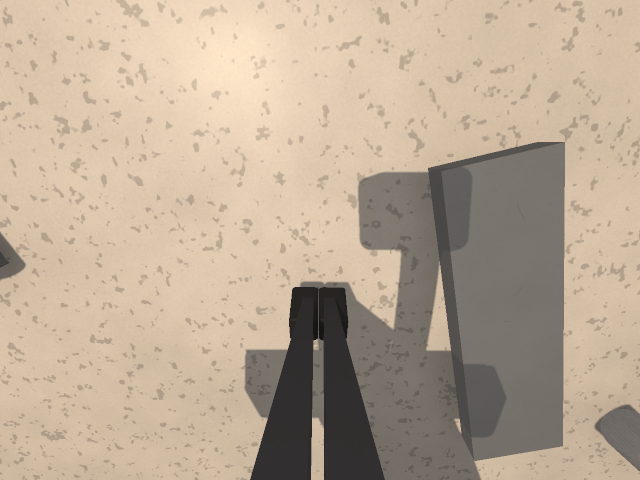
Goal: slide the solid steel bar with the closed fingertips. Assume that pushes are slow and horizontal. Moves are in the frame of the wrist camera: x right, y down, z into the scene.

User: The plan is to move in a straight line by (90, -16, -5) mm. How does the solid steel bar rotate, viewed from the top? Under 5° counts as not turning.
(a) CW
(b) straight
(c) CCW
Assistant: a

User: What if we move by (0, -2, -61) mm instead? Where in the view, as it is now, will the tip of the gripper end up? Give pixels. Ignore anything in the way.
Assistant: (317, 349)
